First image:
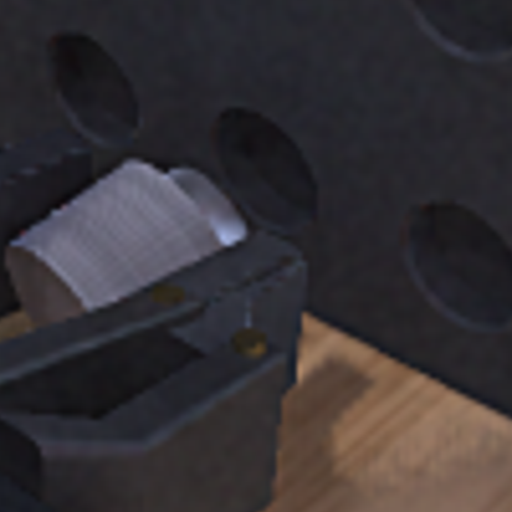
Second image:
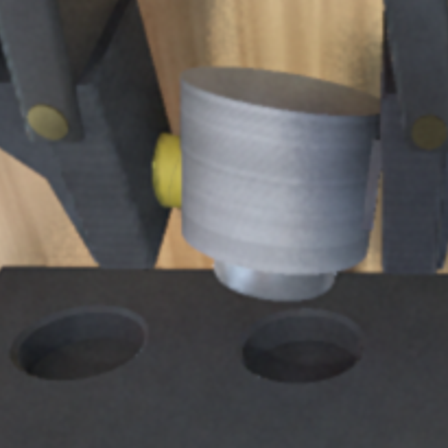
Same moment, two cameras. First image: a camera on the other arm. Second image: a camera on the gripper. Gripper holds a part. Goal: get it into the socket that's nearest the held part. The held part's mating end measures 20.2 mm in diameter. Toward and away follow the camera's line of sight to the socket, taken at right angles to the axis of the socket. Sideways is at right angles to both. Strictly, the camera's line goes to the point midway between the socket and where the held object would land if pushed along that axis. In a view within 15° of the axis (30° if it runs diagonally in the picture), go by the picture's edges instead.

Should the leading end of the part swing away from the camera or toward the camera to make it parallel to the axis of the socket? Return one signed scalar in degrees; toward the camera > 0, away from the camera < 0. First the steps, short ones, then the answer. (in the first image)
Leading end at [214, 218]
20 mm back along its center line: [116, 290]
If it were straight, that would be at [125, 284]
The difference has a component of 13.1 px away from the camera
At about 3.22 px/mm, that's 13.1 / 3.22 = 4.1 mm
Its rear end leans asin(4.1 / 20) = 12° that way, so its leading end points toward the camera
So: -12
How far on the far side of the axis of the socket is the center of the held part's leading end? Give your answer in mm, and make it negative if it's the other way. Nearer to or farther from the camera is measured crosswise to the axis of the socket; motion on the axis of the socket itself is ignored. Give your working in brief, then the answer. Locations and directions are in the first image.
The first image: leading end at [214, 218], socket at [262, 172]
The second image: leading end at [274, 276], socket at [302, 343]
Let g be the gap along the axis, d the offset away from the first image's camera, and s the offset downward in the first image
s ≈ 1.4 mm
In the first image it looks 10.3 mm out along the axis: 0.82 g + 0.57 d = 10.3
In the second image it looks -3.5 mm across the axis (right is positive): 0.79 d - 0.62 s = -3.5
Solving: g = 14.9 mm, d = -3.3 mm
So: -3.3
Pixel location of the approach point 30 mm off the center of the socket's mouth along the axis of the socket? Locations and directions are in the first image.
[133, 266]
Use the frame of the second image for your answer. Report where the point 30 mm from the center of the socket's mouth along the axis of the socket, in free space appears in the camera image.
[287, 189]
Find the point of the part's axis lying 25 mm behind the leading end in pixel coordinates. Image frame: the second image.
[284, 123]
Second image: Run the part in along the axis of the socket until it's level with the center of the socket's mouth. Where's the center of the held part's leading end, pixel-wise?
[282, 348]
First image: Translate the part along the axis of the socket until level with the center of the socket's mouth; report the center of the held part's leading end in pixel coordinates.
[277, 172]
